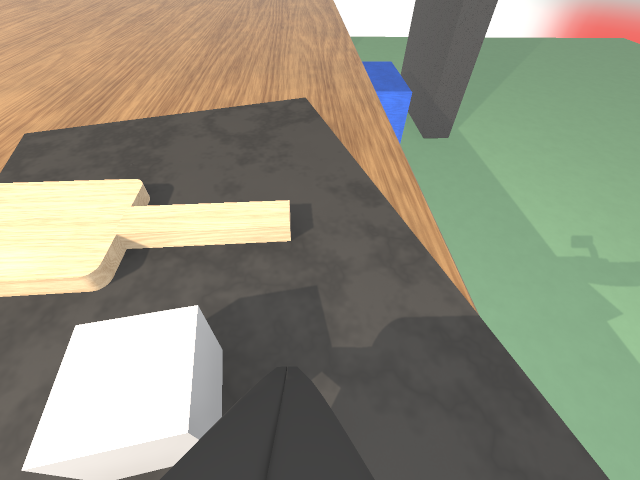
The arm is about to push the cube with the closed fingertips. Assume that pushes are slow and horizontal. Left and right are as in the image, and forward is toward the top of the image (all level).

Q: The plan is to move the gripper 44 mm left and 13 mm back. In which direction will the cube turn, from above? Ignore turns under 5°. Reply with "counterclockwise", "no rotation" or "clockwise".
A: clockwise
